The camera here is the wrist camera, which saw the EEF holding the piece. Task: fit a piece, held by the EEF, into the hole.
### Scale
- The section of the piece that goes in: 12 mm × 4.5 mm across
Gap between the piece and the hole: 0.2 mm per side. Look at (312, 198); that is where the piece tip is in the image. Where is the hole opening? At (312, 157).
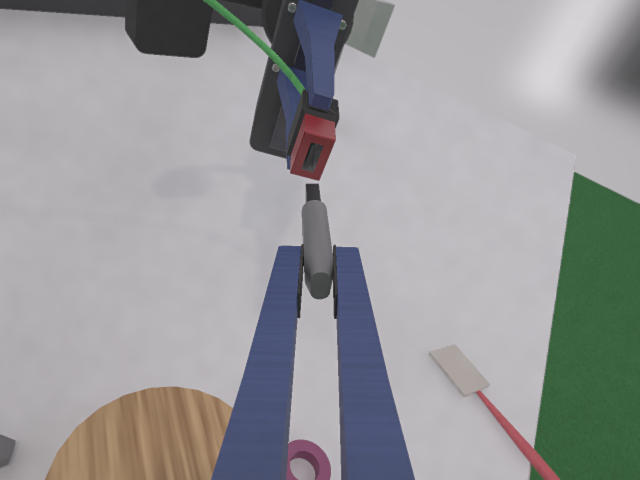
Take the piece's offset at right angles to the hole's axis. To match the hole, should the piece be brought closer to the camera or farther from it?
Closer
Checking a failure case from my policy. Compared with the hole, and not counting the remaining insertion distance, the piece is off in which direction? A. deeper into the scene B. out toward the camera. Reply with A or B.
A
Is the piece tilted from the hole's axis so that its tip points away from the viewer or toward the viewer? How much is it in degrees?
away, 5°
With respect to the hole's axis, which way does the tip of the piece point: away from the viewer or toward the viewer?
away
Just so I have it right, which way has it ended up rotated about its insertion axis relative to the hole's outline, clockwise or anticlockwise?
Anticlockwise
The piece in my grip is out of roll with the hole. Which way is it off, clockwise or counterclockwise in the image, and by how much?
Counterclockwise, by 17°.
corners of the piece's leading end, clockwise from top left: (305, 183), (319, 182), (318, 212), (305, 212)
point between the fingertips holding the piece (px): (318, 255)
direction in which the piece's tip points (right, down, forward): [-0.07, -0.61, 0.79]
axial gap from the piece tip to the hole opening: 19.0 mm
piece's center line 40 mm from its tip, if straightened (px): (311, 288)
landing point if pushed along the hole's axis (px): (312, 166)
